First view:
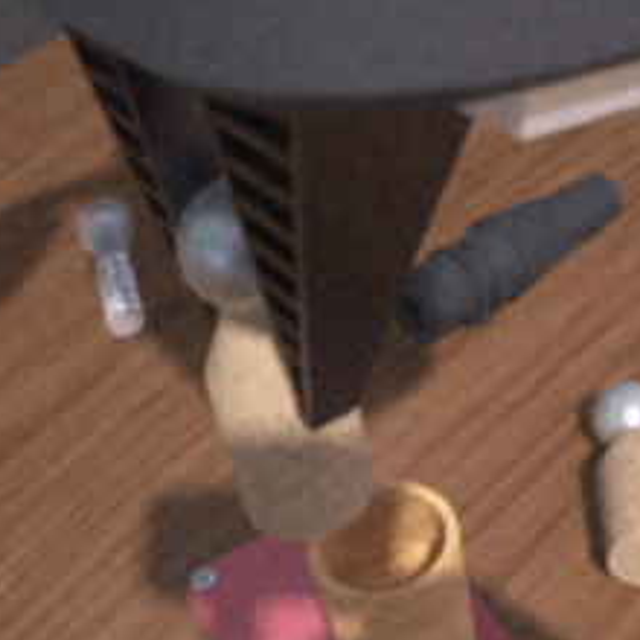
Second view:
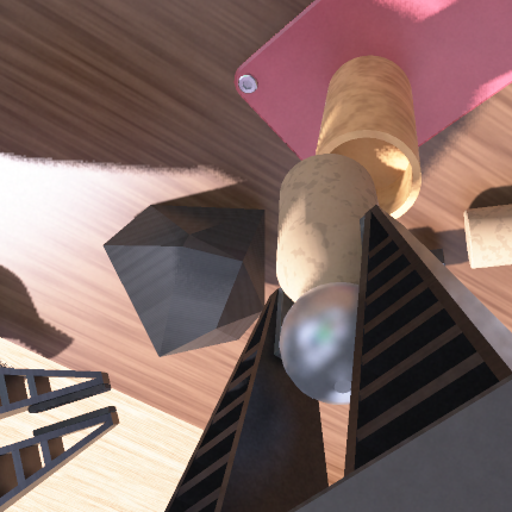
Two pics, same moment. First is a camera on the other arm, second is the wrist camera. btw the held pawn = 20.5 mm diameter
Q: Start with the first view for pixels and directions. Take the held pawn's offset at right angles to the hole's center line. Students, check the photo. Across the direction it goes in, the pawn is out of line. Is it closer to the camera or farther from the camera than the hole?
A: Closer

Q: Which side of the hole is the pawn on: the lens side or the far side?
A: the lens side

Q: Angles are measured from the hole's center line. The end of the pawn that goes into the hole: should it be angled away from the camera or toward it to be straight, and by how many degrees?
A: Away from the camera, 6°

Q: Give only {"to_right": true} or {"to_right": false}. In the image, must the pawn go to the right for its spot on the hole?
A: {"to_right": true}

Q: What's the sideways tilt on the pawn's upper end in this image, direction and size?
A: Right, 2°

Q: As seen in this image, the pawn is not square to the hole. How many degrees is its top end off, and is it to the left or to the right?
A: 2 degrees, to the right
